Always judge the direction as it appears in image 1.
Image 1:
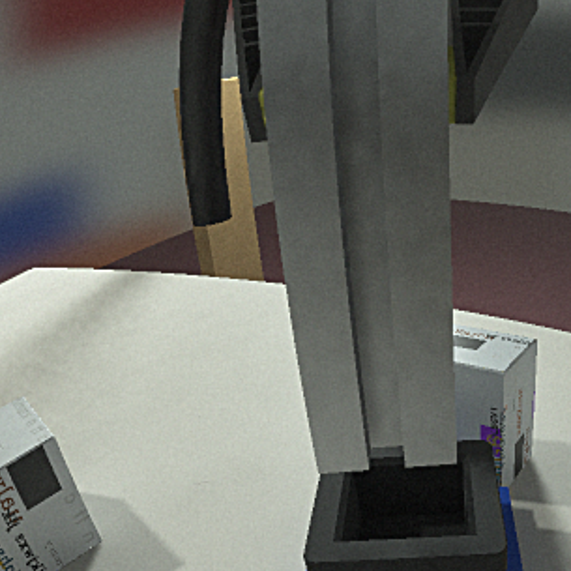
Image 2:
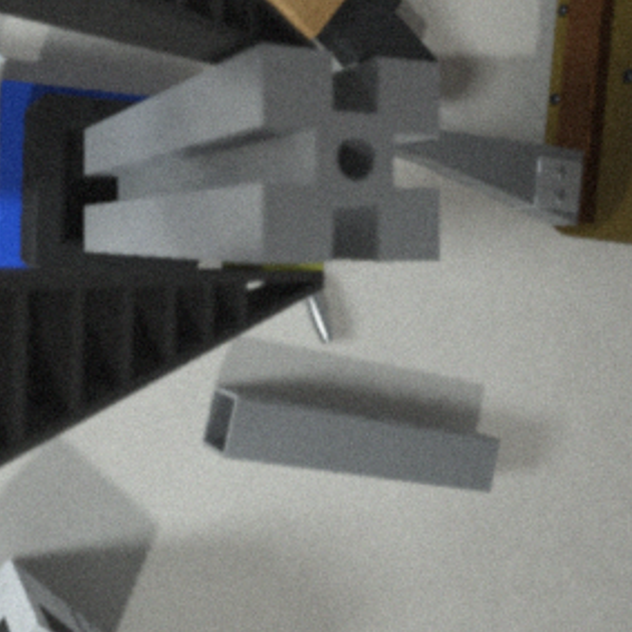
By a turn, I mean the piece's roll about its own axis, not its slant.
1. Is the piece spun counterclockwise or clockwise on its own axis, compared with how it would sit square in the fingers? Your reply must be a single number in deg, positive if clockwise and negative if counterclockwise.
-2

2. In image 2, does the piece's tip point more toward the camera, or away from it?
away
